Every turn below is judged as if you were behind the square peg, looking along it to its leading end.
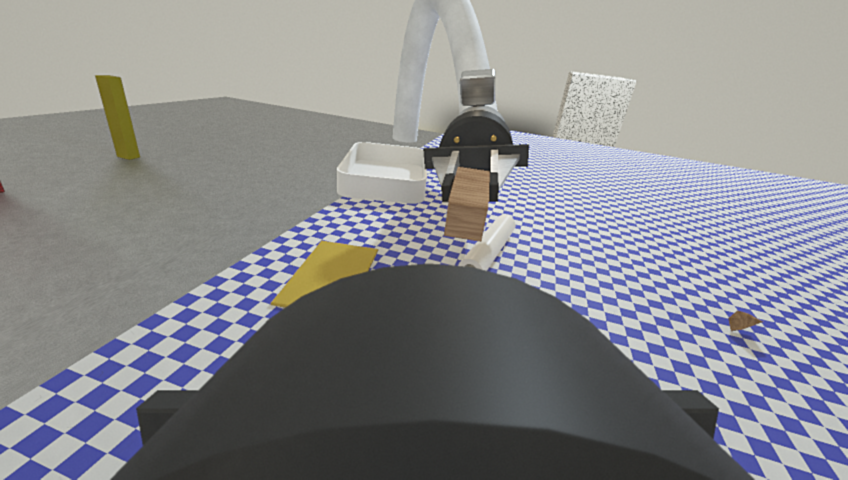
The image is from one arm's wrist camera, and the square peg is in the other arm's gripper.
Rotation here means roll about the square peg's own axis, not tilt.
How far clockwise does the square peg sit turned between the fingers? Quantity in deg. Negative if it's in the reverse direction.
-10
